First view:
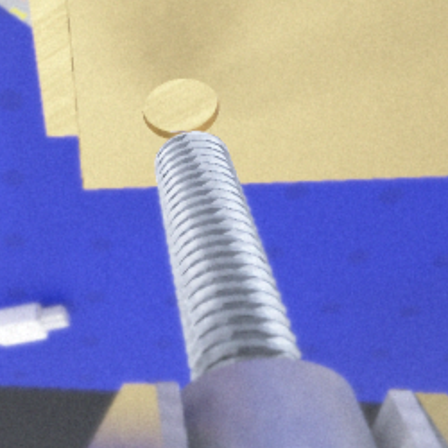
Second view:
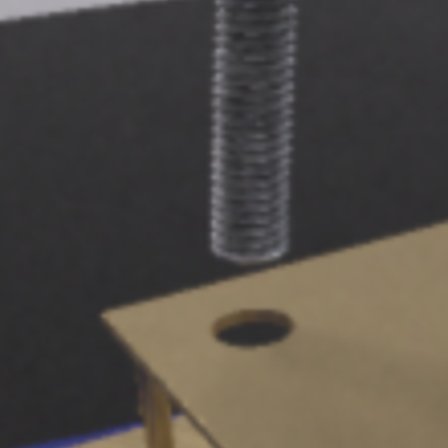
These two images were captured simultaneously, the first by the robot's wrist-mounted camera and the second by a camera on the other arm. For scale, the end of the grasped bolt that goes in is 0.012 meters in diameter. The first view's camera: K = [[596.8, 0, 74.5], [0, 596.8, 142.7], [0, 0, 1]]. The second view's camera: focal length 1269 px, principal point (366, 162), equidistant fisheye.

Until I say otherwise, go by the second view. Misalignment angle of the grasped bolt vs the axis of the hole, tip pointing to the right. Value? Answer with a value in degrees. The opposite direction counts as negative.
-5
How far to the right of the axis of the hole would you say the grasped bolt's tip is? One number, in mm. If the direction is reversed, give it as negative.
0.4
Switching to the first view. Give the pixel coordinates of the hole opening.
(181, 110)
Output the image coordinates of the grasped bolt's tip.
(191, 160)
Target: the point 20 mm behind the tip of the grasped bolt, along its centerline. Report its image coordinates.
(215, 250)
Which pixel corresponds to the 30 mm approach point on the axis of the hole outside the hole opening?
(205, 240)
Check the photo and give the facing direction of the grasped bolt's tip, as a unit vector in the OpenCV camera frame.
[0.00, -0.57, 0.82]
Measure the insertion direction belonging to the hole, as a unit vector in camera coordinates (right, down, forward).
[0.03, -0.64, 0.77]
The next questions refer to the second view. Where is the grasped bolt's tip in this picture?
(249, 248)
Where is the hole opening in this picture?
(252, 327)
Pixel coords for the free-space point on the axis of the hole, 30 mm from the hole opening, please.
(239, 147)
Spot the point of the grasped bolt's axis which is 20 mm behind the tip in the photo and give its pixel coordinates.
(252, 123)
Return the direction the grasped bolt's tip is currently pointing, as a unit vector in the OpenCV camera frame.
[-0.06, 0.95, 0.32]
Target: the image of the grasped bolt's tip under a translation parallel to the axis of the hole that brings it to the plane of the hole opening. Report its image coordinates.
(254, 327)
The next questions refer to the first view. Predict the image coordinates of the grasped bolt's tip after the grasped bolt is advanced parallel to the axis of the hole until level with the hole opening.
(181, 108)
